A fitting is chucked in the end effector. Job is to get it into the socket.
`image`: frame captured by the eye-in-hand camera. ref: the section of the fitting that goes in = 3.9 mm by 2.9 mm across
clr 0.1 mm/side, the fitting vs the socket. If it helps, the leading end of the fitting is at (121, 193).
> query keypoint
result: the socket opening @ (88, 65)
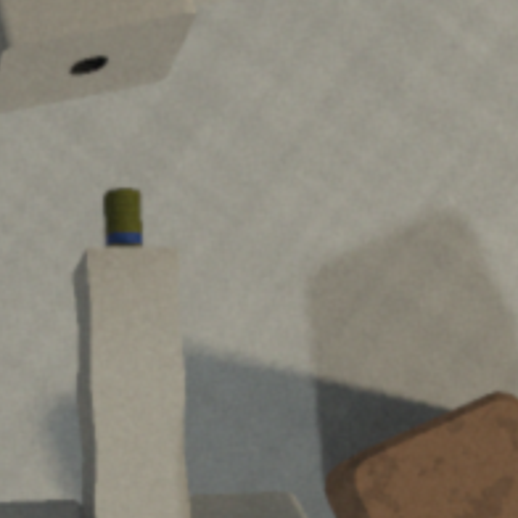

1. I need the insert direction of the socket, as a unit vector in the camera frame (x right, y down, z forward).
[-0.24, -0.96, 0.10]
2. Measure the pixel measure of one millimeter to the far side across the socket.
3.8
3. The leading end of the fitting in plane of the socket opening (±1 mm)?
No
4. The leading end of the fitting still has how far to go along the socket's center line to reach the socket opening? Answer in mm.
10.7 mm
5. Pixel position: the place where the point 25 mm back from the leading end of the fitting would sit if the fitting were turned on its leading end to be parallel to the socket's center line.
(200, 500)
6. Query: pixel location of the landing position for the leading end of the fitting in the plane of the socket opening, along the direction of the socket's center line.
(89, 65)
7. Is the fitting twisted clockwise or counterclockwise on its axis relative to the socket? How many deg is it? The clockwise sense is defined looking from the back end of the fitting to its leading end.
Counterclockwise, 1°
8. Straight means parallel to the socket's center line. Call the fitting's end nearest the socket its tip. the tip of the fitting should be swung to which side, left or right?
left
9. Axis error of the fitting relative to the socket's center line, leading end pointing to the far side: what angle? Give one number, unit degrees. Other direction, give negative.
0
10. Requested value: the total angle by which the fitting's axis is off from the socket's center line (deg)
12°
